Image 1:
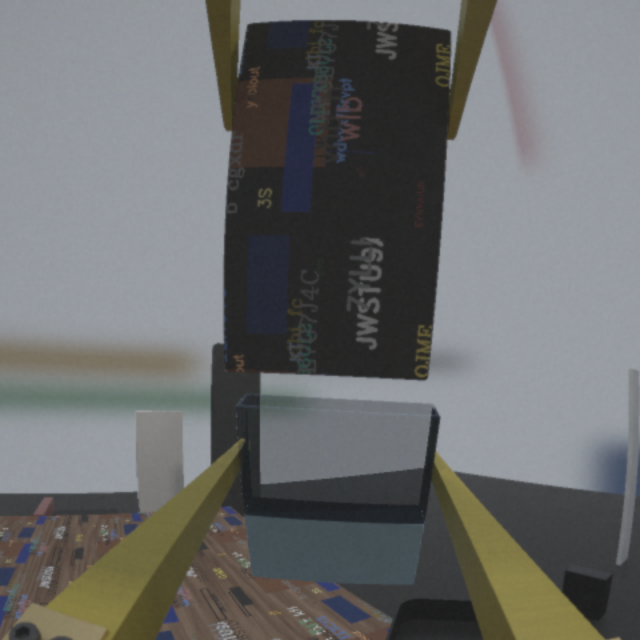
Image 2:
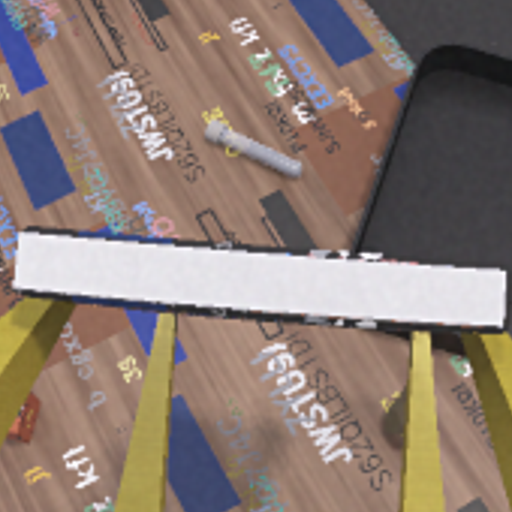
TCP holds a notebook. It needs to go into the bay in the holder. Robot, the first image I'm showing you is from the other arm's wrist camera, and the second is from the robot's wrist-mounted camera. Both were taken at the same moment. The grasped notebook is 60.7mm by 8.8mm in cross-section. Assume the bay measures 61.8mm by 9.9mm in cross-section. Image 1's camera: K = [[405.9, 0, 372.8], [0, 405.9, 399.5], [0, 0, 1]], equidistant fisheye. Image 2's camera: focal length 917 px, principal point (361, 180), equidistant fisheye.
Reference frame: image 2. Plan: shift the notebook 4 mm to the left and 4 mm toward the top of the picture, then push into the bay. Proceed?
Not yet. That move goes the wrong way. Shift the notebook 4 mm to the right and 4 mm toward the top of the picture. Then push it straight in.
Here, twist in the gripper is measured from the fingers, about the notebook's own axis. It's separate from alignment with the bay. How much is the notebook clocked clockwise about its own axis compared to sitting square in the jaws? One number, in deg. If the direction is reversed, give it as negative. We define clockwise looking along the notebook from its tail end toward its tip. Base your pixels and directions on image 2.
0
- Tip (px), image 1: (325, 372)
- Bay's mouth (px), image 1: (338, 404)
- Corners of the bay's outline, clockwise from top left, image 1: (247, 394), (431, 404), (436, 415), (239, 404)
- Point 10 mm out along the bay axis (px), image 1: (339, 374)
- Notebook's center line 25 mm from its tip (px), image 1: (328, 288)
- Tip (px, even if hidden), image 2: (279, 304)
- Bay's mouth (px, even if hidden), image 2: (297, 288)
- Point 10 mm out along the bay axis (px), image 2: (297, 286)
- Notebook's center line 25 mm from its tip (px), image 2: (276, 301)
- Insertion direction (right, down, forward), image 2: [-0.08, 0.16, 0.98]
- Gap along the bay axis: 12 mm
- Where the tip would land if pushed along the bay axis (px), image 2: (279, 305)
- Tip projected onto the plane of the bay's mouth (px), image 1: (324, 409)
